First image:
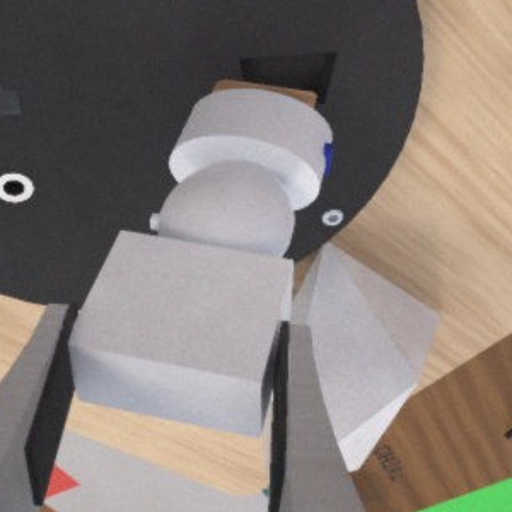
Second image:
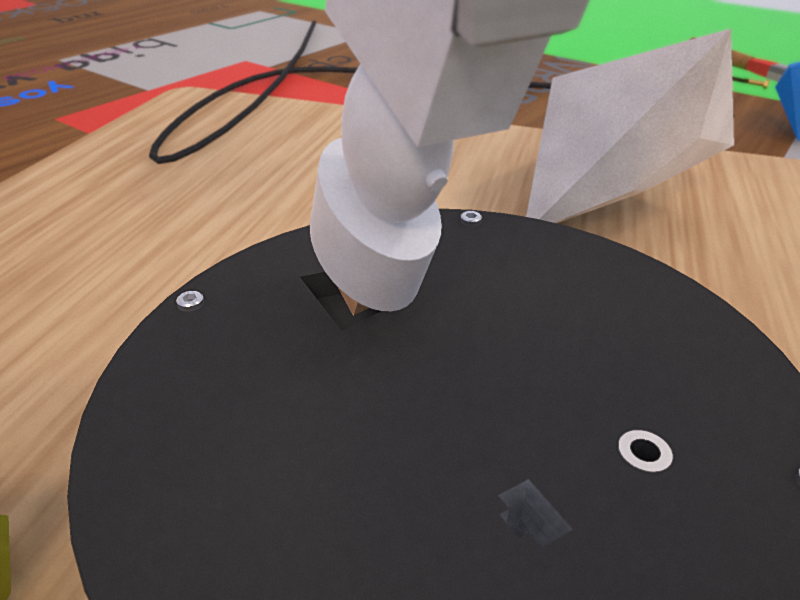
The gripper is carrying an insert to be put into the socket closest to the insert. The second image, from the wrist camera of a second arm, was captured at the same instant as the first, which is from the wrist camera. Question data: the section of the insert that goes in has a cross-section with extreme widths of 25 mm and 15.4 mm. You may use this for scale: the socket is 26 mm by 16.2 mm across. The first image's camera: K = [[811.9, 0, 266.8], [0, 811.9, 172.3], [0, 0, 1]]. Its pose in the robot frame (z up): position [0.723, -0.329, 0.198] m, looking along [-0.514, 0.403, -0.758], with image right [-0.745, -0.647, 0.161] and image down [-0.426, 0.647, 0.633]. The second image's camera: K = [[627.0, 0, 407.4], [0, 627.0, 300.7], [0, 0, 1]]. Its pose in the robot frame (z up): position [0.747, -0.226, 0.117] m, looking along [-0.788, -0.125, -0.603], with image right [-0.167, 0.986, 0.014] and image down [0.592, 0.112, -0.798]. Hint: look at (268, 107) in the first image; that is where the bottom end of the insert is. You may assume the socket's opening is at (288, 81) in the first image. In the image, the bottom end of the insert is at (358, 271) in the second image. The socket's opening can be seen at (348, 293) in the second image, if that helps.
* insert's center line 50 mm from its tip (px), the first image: (216, 248)
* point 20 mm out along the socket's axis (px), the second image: (344, 226)
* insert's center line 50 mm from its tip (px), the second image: (404, 104)
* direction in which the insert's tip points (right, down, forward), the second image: [-0.22, 0.56, 0.80]
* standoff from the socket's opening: 11 mm
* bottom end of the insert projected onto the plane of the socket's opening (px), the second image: (360, 307)
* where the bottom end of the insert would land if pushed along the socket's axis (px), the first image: (261, 83)

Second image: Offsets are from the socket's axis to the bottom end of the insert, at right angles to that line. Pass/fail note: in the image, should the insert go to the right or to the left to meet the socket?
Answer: To the left

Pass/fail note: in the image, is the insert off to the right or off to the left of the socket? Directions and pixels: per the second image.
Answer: Off to the right

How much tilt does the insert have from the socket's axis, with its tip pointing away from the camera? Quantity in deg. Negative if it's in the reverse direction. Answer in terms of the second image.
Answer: 19

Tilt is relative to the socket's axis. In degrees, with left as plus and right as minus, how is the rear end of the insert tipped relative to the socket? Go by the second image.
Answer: -10°

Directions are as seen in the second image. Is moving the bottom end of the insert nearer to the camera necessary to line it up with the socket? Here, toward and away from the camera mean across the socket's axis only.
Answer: no

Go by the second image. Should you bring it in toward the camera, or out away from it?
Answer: Out away from it

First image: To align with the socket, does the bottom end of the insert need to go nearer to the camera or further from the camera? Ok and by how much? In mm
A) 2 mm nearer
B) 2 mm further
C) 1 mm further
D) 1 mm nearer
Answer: B
